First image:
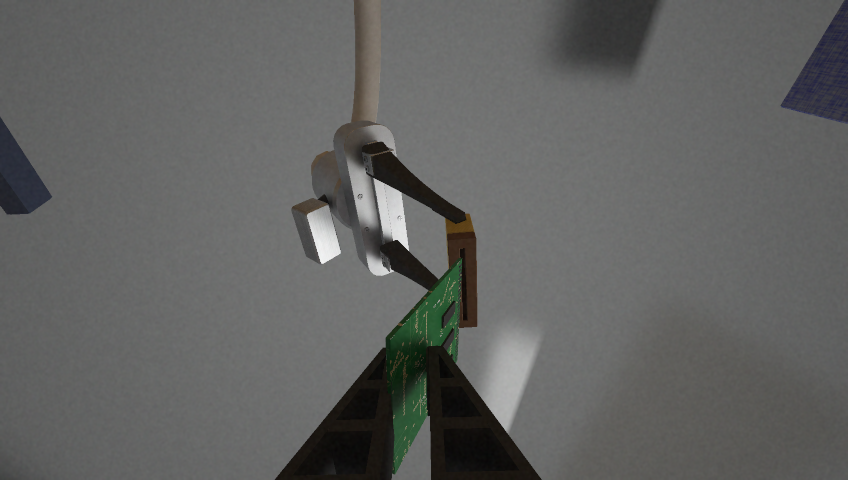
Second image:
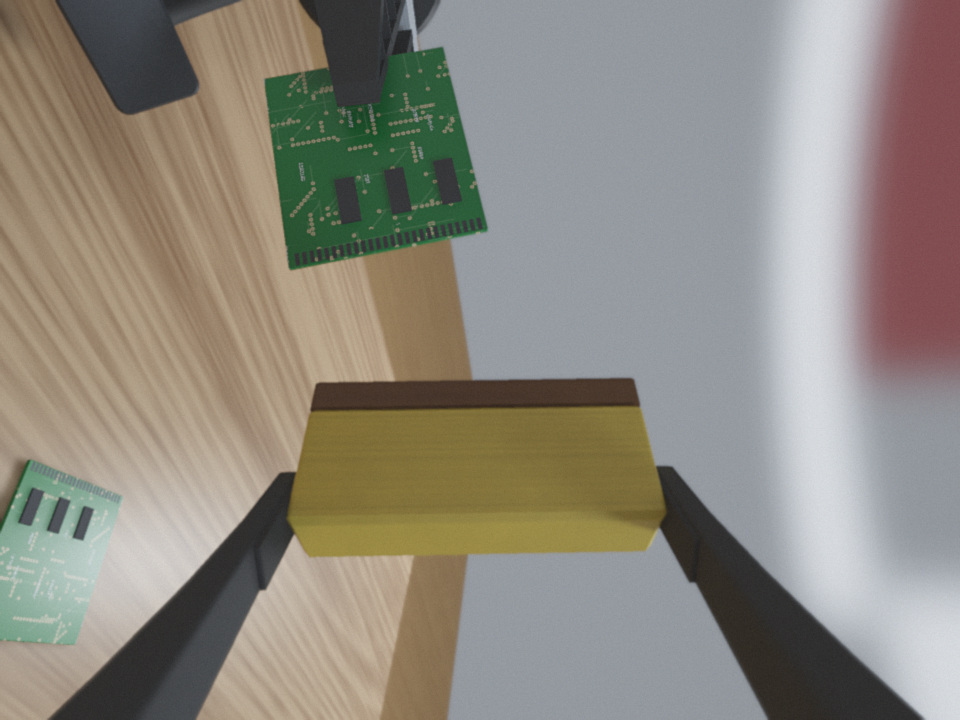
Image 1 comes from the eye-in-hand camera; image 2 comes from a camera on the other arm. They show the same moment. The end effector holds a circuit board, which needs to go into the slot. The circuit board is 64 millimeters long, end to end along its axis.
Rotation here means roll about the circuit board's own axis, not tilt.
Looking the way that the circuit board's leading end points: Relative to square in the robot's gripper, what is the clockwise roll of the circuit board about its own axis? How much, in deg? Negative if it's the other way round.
2
